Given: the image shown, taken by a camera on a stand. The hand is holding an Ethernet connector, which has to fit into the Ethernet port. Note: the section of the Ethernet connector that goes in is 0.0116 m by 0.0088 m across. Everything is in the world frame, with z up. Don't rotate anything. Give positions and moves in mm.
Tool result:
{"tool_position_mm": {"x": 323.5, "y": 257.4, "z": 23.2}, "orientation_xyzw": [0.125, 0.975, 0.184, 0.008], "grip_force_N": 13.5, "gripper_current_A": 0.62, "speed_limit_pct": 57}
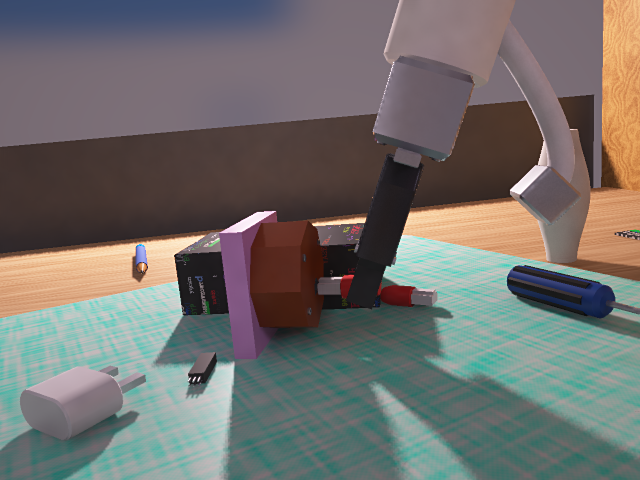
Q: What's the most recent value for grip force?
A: 13.5 N

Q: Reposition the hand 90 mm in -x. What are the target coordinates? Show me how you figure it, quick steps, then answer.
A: Now at {"x": 323.5, "y": 257.4, "z": 23.2}
Move by {"x": -90.0, "y": 0.0, "z": 0.0}
x: 323.5 - 90.0 = 233.5
y: 257.4 + 0.0 = 257.4
z: 23.2 + 0.0 = 23.2
Final answer: {"x": 233.5, "y": 257.4, "z": 23.2}
